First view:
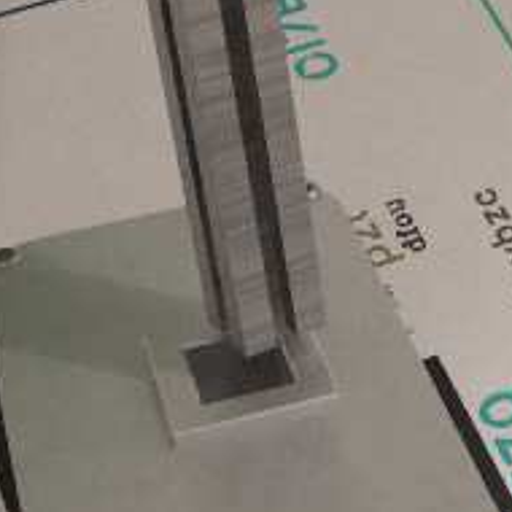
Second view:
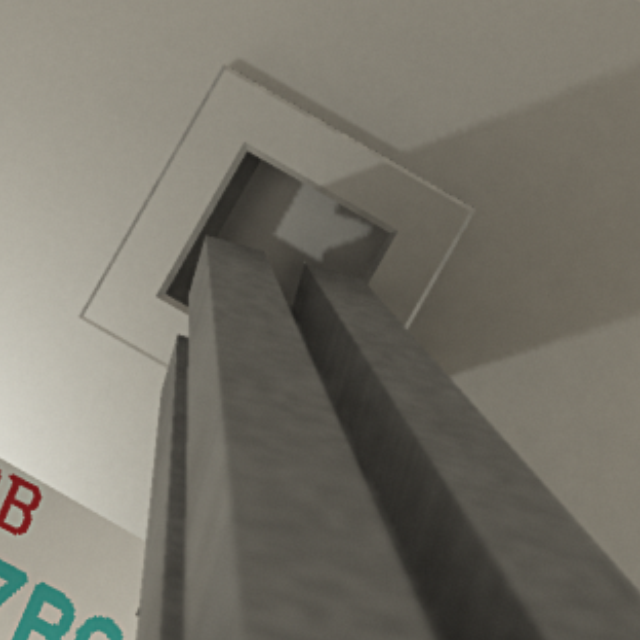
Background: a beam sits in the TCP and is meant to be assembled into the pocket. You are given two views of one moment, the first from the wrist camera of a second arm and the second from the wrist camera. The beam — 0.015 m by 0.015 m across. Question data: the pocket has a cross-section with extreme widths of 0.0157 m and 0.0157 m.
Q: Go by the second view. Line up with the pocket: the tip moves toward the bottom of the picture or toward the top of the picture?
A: up
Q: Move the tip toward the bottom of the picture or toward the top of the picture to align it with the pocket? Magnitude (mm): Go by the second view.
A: 6 mm up
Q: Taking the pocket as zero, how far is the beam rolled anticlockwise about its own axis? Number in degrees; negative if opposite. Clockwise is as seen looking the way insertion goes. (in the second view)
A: 14
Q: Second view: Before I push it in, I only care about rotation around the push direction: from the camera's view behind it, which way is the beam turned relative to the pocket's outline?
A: Counterclockwise
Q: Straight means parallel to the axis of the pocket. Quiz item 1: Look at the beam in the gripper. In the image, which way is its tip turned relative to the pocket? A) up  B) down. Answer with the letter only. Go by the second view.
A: A
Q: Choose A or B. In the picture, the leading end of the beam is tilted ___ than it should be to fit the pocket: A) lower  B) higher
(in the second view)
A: B
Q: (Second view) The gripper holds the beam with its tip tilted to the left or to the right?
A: The tip is tilted to the left.
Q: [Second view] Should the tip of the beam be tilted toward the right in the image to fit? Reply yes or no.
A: yes
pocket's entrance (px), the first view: (238, 363)
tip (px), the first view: (267, 323)
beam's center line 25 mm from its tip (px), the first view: (244, 190)
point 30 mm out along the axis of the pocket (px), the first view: (215, 216)
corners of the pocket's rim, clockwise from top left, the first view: (183, 346), (273, 325), (295, 380), (202, 403)
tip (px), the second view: (262, 335)
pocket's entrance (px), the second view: (277, 263)
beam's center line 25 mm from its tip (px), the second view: (273, 375)
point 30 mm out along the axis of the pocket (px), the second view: (249, 275)
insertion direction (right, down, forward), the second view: [-0.02, 0.00, 1.00]
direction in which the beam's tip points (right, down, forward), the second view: [-0.13, -0.06, 0.99]
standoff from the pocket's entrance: 5 mm
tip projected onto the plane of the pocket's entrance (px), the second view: (266, 331)
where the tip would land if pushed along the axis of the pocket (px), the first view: (270, 346)
